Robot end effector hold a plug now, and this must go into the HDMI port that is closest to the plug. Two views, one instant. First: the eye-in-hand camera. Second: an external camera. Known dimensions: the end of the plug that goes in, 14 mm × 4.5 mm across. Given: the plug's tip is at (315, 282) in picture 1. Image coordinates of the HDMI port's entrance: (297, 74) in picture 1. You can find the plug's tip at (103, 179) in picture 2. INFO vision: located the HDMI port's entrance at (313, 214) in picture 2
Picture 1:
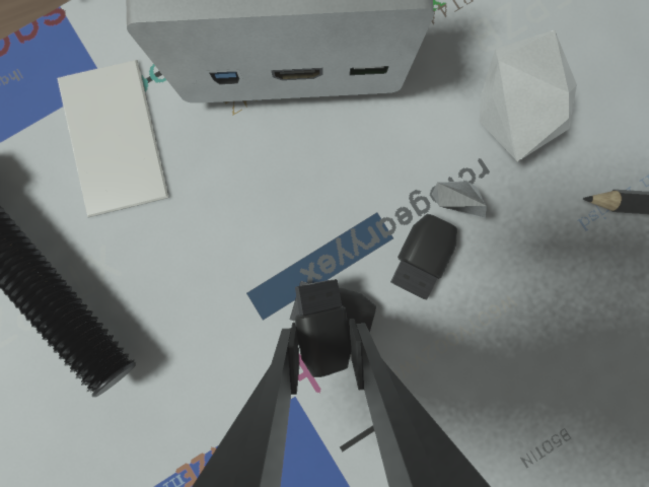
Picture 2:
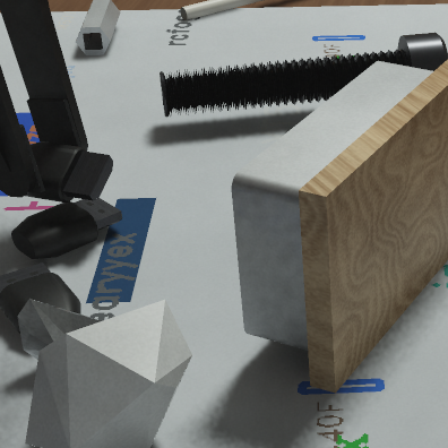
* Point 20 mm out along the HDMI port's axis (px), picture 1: (301, 135)
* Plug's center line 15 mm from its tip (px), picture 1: (323, 329)
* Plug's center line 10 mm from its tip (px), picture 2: (72, 174)
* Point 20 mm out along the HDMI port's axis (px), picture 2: (248, 199)
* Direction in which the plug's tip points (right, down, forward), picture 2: [0.95, 0.15, -0.26]
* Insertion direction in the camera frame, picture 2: [0.91, 0.21, -0.34]
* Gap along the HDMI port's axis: 66.9 mm
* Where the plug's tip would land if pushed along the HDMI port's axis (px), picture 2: (311, 230)
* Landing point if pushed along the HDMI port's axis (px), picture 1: (303, 80)
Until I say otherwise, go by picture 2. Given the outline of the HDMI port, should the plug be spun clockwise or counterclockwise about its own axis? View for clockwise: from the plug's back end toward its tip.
Counterclockwise
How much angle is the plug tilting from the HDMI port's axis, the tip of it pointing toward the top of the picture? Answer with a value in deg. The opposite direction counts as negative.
4
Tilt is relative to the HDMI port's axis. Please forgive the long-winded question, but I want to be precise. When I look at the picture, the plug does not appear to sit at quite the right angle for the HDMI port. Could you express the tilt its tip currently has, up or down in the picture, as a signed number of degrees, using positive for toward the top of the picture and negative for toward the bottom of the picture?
+4°
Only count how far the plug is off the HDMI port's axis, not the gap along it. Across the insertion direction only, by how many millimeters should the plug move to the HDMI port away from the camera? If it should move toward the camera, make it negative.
-0.8 mm
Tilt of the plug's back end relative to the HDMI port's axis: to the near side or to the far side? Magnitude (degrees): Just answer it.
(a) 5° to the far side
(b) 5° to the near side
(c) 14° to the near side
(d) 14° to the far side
b
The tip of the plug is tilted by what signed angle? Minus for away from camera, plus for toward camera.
-5°
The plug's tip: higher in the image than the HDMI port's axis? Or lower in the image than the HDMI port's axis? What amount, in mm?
Lower, 4.1 mm
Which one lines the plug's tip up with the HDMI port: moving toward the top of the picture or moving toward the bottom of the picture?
Up
